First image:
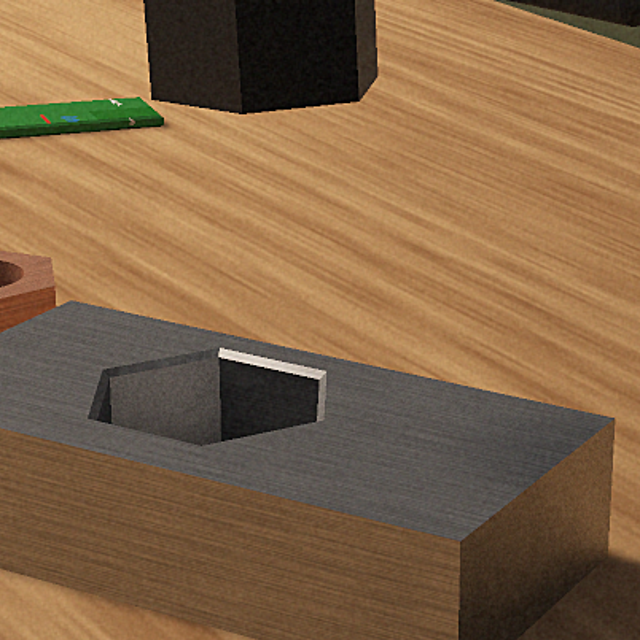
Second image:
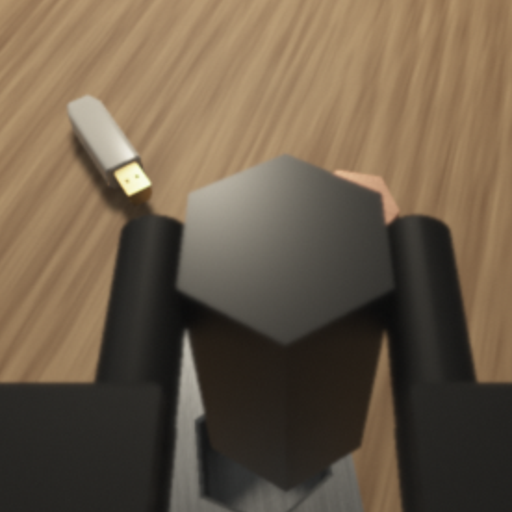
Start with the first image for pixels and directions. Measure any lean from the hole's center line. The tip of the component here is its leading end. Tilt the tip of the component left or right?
Left
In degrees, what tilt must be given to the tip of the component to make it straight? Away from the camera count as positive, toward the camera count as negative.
+2°
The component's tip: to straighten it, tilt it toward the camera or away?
Away, by 2°.
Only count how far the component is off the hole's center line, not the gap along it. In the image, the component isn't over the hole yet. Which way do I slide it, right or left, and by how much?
Left, 8 mm
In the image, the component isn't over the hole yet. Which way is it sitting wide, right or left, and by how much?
Right, 8 mm
